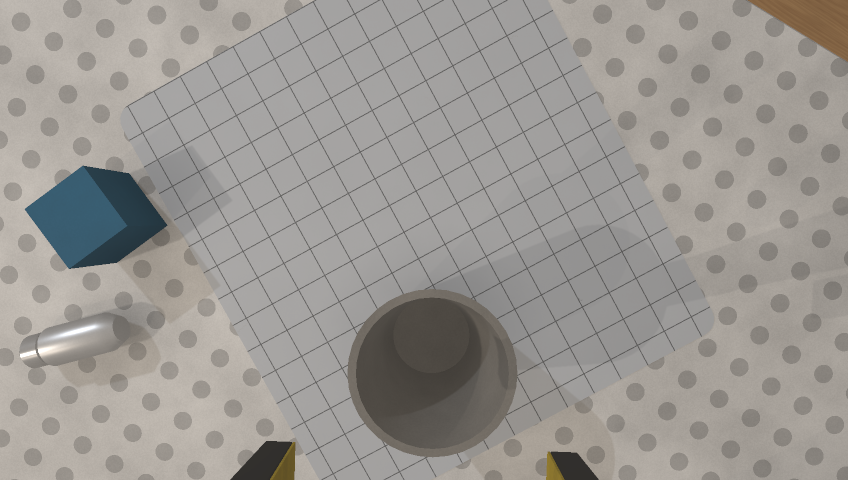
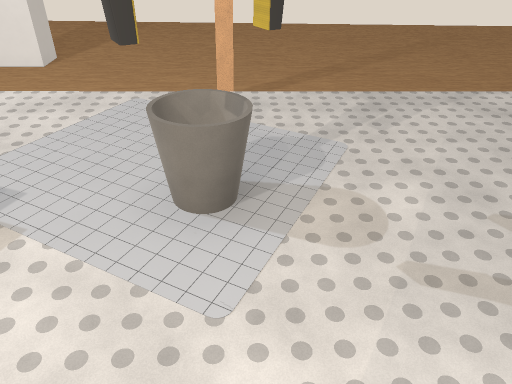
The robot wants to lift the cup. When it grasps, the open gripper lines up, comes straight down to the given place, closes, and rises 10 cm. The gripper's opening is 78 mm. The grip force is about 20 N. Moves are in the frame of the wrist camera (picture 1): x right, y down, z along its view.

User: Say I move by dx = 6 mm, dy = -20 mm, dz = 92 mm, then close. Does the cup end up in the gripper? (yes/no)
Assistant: yes
